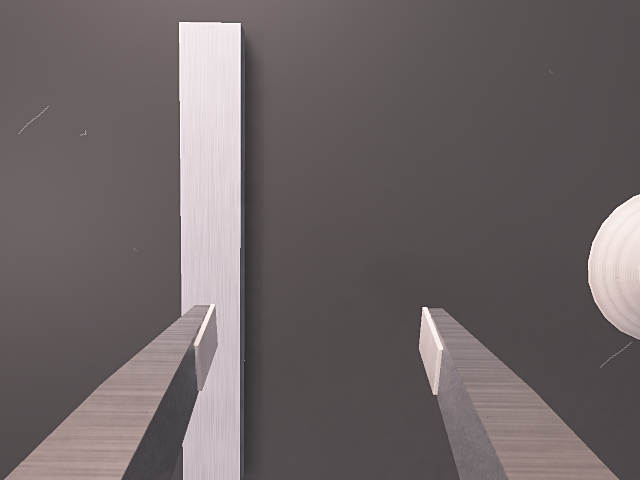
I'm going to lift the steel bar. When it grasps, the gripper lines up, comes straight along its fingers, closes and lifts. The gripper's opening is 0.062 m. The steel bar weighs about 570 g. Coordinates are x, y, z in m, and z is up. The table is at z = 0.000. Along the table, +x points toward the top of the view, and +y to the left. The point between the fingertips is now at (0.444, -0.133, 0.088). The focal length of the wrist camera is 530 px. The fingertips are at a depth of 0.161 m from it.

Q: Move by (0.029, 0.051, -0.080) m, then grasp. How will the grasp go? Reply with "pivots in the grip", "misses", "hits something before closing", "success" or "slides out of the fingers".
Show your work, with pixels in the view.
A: Open fingertips: (137, 216) and (275, 218)
Their height above the table: 0.008 m
Way in: clear.
The fingers overlap it by 0.007 m from their tips.
Width at the pads: 0.026 m
Once gripped, the pads press on it head-on.
Weight: about 570 g
Center of mass: (213, 263)
The pads can hold that.
Answer: success
